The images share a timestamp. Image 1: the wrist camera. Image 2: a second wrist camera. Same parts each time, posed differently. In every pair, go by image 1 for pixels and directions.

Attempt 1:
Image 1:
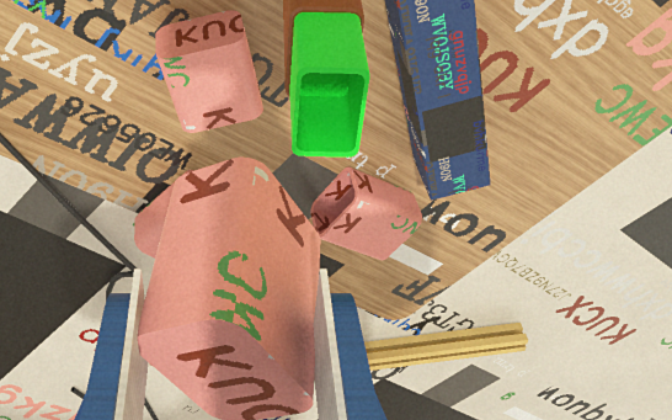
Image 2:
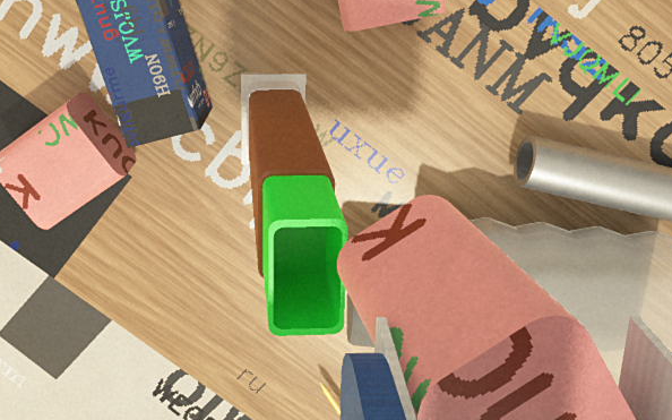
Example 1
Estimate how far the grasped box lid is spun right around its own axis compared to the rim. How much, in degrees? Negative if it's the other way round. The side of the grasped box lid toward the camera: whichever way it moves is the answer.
-31

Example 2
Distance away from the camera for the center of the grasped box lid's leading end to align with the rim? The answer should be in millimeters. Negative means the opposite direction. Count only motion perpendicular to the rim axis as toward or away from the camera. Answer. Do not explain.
-8

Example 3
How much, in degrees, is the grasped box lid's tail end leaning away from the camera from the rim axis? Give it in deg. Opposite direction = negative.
2

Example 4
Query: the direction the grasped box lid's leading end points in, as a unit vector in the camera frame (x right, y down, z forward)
[0.13, -0.65, 0.74]

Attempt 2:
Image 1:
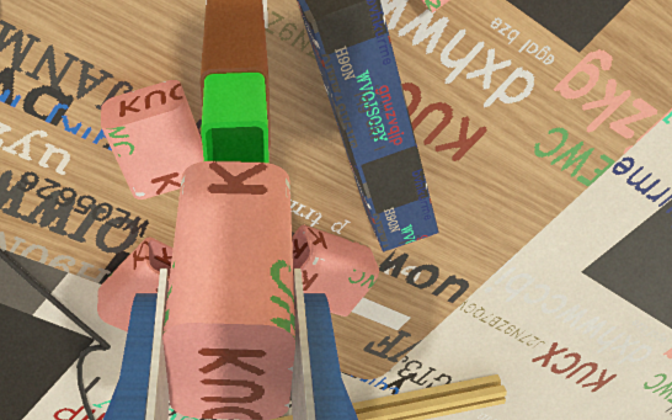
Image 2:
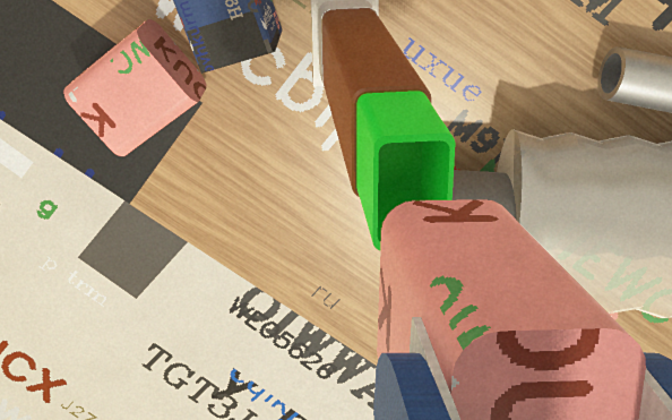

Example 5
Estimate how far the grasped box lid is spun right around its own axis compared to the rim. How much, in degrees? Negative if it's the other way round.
3

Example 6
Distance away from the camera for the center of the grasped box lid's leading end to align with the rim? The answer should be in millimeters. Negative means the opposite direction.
4

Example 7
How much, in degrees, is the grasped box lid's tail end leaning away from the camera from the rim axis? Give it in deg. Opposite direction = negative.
8

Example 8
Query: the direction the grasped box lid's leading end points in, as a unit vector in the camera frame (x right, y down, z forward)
[0.04, -0.65, 0.76]

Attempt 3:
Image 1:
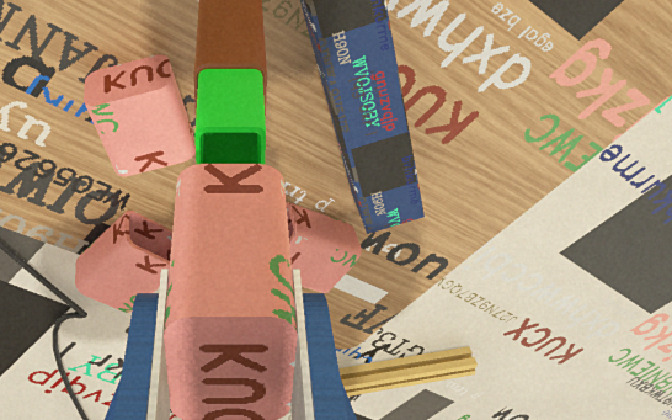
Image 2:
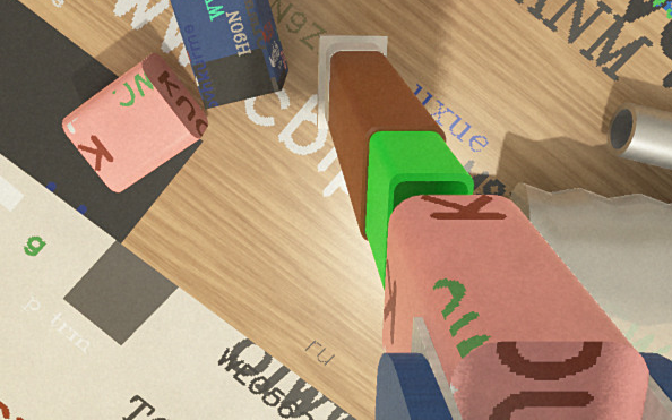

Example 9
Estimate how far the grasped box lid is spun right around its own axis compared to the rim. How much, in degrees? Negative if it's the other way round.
0

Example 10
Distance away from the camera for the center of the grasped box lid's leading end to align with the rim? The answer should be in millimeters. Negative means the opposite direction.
0

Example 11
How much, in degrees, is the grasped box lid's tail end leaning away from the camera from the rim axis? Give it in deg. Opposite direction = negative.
0

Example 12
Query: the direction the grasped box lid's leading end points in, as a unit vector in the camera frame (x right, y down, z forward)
[0.00, -0.60, 0.80]

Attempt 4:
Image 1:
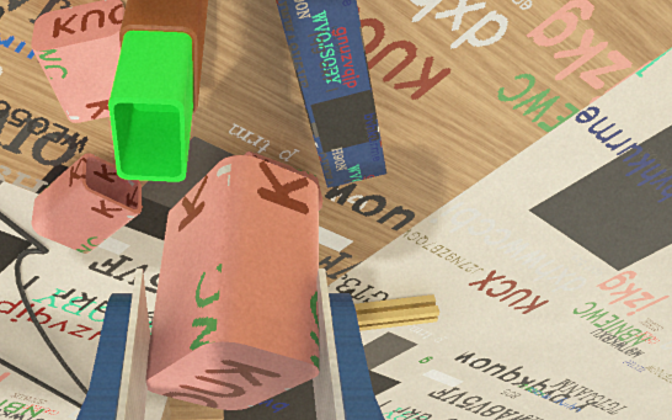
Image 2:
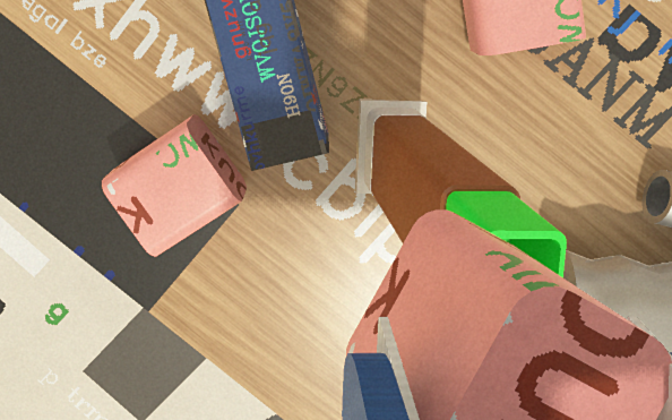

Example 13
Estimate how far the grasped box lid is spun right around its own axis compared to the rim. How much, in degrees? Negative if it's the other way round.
28

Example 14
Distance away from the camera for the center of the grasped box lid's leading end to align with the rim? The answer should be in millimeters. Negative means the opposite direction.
-2

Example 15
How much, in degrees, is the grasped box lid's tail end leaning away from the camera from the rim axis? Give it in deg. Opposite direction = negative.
7

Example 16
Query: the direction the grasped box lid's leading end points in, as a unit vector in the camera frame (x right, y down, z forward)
[0.07, -0.77, 0.64]

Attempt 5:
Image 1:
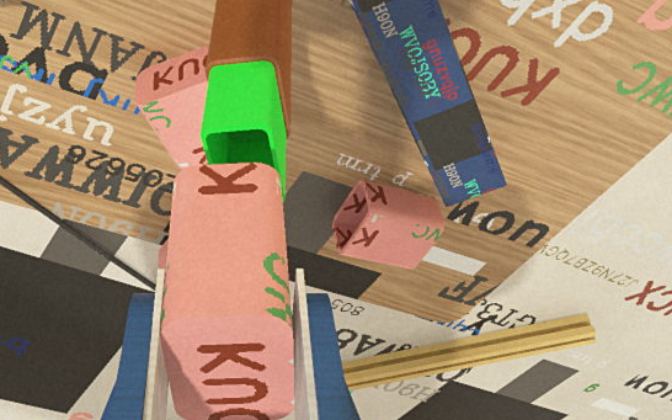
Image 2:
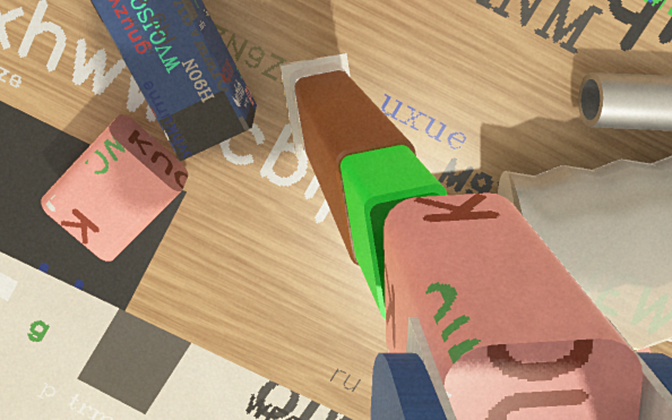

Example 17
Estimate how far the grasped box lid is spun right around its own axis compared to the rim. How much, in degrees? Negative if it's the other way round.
7

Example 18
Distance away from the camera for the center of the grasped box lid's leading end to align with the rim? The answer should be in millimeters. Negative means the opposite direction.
-2

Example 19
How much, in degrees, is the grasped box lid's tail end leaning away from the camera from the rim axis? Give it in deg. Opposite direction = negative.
-3

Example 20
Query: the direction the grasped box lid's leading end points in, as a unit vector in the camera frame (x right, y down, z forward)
[0.00, -0.60, 0.80]

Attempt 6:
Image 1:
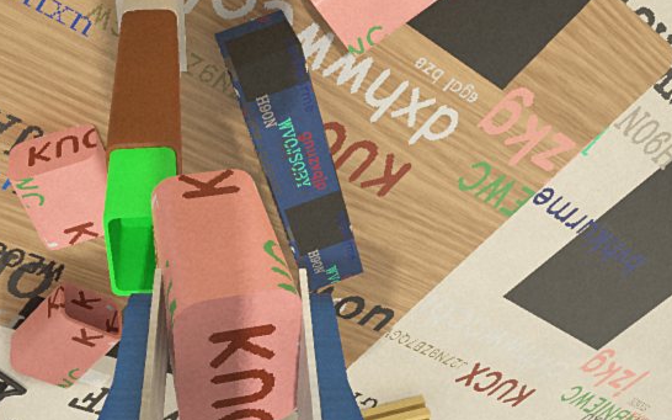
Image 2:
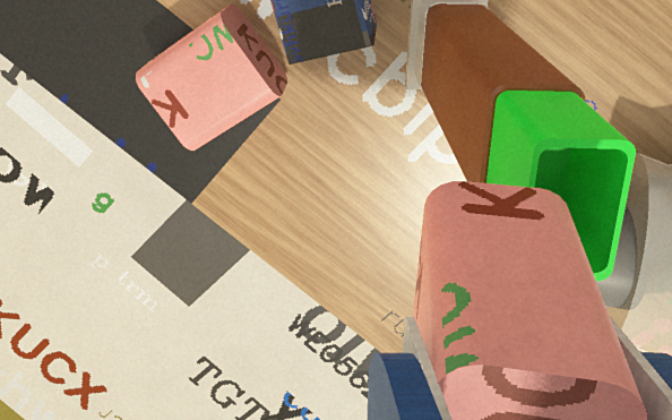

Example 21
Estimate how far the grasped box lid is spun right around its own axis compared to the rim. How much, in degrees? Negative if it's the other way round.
0

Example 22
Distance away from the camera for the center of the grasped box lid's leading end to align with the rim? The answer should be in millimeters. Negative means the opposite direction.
8

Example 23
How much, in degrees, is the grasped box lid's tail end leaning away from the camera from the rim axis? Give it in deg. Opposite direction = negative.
-6

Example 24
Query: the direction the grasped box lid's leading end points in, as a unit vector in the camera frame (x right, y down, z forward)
[-0.20, -0.46, 0.87]
